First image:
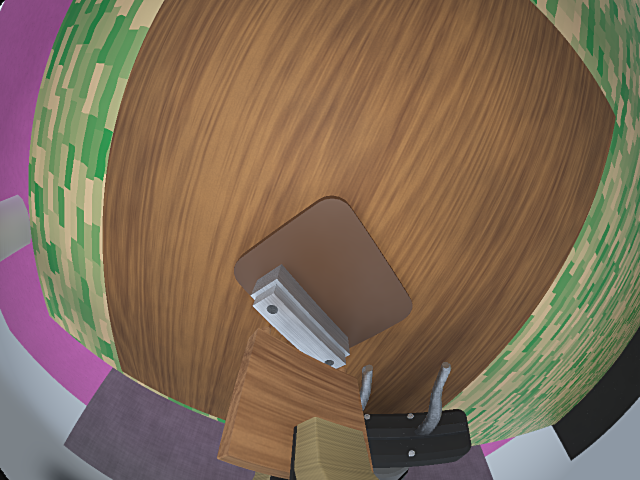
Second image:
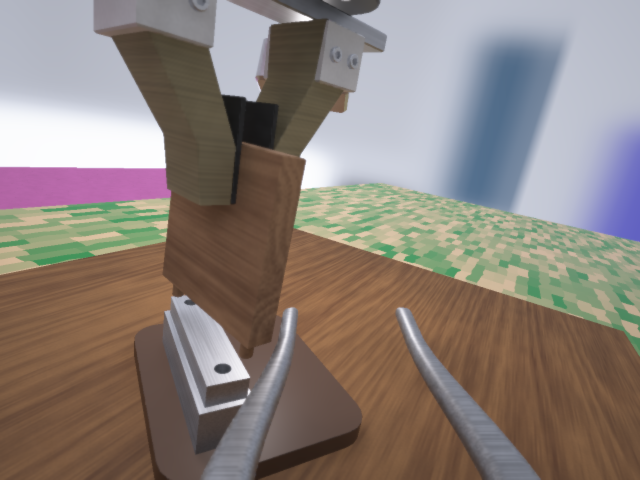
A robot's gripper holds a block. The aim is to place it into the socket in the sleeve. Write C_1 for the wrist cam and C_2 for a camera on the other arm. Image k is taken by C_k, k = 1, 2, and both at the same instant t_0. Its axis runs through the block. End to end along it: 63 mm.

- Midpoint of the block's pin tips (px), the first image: [306, 351]
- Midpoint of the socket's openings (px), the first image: [302, 339]
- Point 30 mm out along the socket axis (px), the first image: [298, 388]
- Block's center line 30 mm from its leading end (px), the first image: [305, 402]
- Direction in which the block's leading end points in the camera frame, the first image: [-0.04, -0.34, 0.94]
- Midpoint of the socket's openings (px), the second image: [204, 330]
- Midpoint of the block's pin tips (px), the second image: [207, 322]
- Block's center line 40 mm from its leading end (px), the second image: [223, 212]
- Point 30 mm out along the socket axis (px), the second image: [212, 253]
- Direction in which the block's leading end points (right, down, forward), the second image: [-0.20, 0.95, 0.25]
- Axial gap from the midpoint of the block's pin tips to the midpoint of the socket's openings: 5 mm
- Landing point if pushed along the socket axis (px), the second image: [206, 336]
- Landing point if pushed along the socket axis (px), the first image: [307, 343]
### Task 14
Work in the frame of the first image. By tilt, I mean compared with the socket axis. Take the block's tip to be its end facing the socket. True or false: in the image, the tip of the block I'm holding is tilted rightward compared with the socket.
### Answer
False
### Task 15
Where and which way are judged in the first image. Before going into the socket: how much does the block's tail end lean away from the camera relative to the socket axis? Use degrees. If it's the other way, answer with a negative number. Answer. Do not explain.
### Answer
-1.4
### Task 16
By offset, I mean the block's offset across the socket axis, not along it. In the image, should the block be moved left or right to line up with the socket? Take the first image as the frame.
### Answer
Left
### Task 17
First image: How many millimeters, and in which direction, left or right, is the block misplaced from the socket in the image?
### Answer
2 mm, right
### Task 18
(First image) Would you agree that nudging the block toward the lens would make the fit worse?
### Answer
No
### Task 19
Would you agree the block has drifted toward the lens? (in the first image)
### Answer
No
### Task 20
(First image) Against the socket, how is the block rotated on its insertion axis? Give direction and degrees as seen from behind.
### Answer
Anticlockwise 15.4°
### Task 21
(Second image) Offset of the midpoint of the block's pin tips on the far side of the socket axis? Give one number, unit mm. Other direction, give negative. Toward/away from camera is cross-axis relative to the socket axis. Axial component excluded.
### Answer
-3
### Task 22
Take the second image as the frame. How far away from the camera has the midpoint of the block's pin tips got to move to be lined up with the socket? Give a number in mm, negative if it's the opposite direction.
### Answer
3
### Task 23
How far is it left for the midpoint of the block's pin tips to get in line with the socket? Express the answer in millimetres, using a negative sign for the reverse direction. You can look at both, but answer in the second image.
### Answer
1
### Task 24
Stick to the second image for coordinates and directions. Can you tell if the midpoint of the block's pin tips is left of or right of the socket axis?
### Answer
Right
